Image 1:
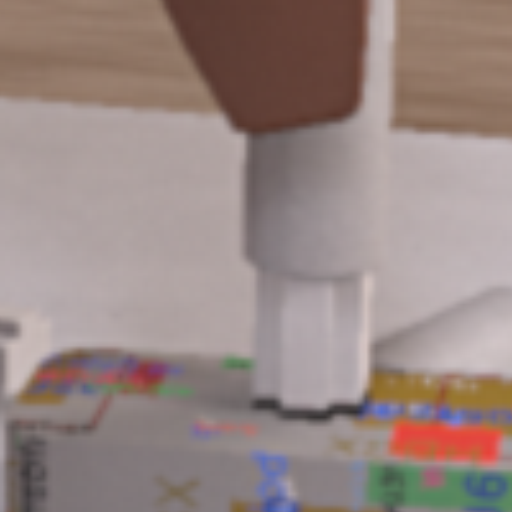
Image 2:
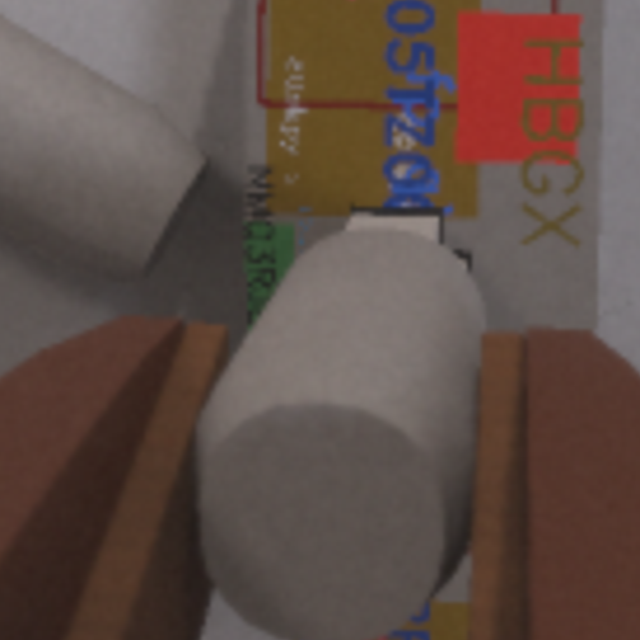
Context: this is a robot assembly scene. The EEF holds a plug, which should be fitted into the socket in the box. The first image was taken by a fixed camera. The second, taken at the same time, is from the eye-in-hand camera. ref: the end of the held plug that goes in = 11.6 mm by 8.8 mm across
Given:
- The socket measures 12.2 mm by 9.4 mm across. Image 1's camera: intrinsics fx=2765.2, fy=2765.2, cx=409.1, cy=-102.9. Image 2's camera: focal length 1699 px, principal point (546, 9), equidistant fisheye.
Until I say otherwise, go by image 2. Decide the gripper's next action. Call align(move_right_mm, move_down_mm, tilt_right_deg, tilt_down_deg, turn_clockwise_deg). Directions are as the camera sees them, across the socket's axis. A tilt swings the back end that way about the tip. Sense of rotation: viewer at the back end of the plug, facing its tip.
align(0.0, -0.1, 0, 0, 0)
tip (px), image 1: (310, 391)
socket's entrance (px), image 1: (311, 401)
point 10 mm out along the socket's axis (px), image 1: (314, 313)
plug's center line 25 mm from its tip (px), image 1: (316, 169)
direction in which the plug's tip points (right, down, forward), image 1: [-0.03, 0.98, 0.19]
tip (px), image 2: (395, 289)
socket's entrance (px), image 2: (396, 284)
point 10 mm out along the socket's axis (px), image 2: (386, 314)
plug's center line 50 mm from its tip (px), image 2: (325, 512)
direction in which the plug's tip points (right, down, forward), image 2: [-0.02, -0.05, 1.00]
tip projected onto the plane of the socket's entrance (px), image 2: (396, 286)
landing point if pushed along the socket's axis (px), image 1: (310, 400)
